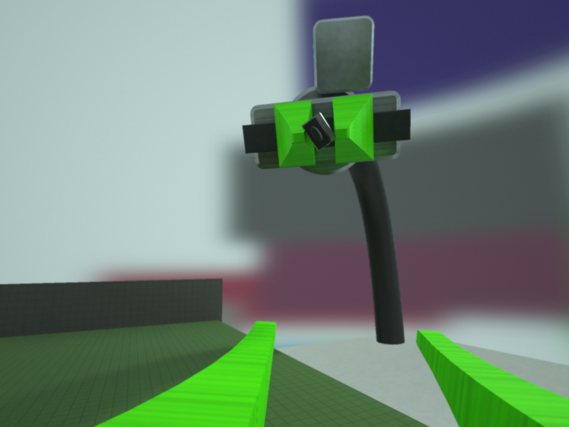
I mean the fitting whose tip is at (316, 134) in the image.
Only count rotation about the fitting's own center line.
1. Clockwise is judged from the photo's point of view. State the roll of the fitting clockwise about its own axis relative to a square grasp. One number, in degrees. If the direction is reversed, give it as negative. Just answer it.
-30
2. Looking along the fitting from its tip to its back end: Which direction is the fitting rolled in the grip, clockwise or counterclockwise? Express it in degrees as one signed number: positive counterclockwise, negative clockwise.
30
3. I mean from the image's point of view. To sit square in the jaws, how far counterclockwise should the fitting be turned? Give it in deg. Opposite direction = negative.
-30
